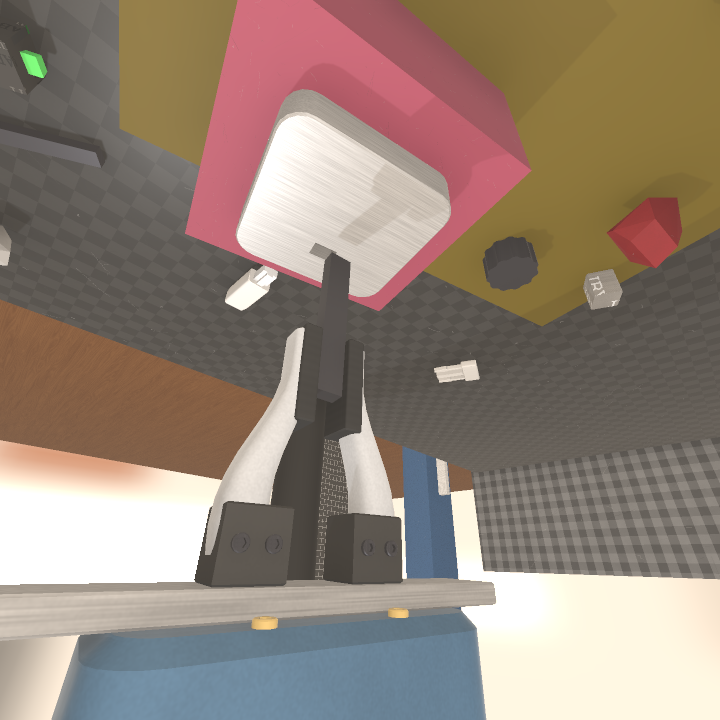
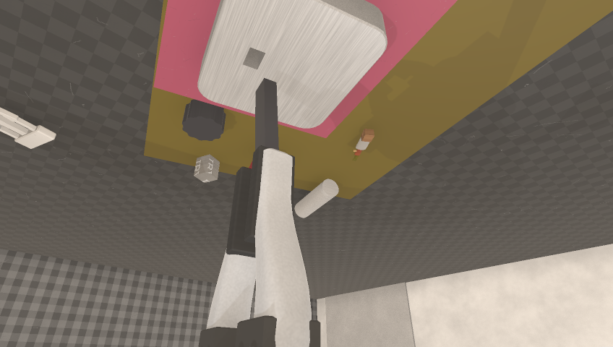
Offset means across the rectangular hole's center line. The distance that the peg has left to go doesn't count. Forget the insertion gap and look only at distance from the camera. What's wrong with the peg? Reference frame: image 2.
Too far from the camera.

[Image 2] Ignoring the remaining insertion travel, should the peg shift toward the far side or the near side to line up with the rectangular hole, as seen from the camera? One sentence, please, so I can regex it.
It should shift toward the near side.

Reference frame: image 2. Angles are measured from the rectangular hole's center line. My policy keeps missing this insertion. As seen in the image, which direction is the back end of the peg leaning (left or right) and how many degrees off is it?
Right, 3.2 degrees

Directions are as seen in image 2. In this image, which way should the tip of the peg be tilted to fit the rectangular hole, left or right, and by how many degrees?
Right, 3.2 degrees

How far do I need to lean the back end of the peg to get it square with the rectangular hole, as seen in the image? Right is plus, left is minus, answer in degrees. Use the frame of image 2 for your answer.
-3.2°

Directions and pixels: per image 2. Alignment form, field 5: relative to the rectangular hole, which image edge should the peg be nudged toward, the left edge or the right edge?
Left edge

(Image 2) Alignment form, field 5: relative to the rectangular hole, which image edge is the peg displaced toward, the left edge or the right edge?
Right edge

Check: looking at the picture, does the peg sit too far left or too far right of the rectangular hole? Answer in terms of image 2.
Too far right
